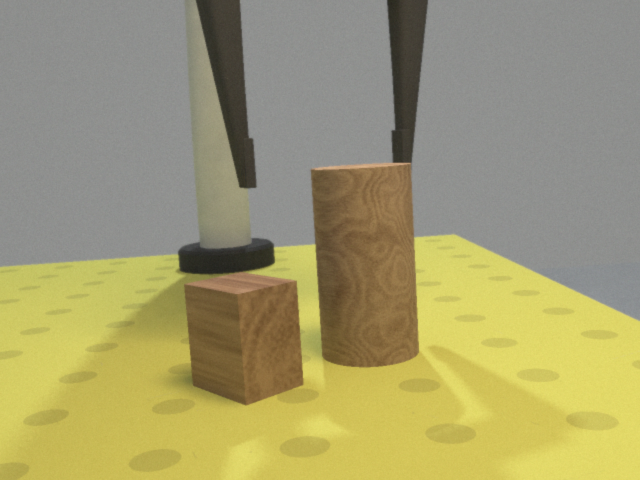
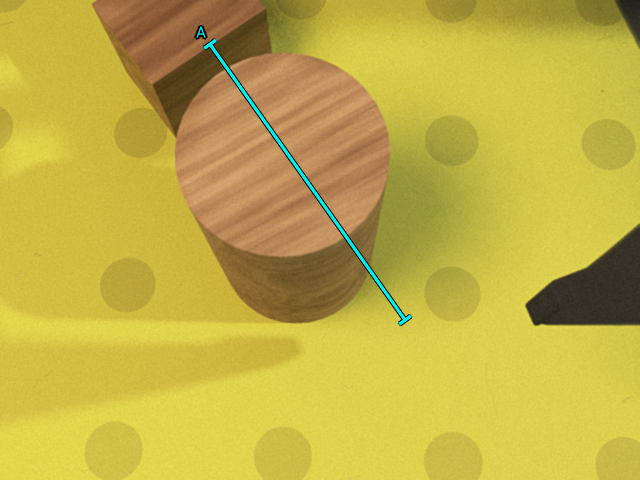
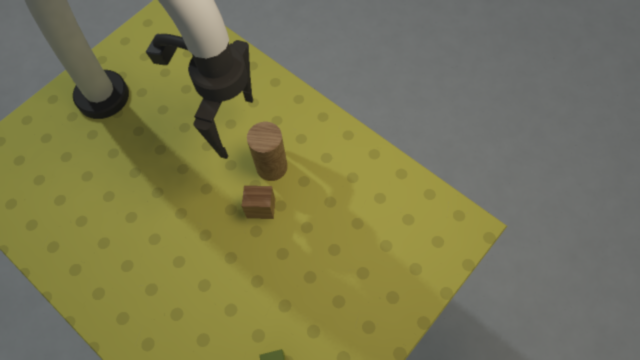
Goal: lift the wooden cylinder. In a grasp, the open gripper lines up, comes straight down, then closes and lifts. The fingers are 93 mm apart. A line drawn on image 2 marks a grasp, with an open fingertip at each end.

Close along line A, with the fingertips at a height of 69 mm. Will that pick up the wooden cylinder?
Yes.
